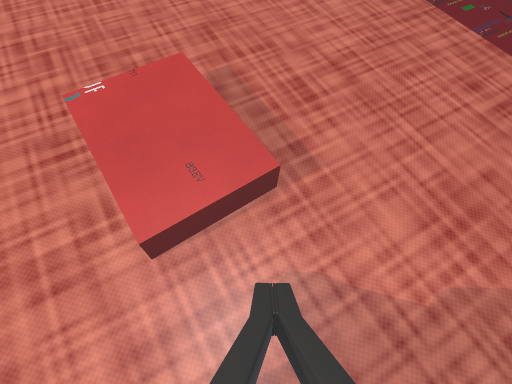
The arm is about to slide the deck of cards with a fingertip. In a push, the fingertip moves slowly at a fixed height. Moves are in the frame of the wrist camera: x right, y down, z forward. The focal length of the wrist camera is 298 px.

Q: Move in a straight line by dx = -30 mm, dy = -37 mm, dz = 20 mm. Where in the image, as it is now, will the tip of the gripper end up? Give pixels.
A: (201, 193)

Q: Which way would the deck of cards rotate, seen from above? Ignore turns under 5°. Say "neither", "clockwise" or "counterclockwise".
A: neither
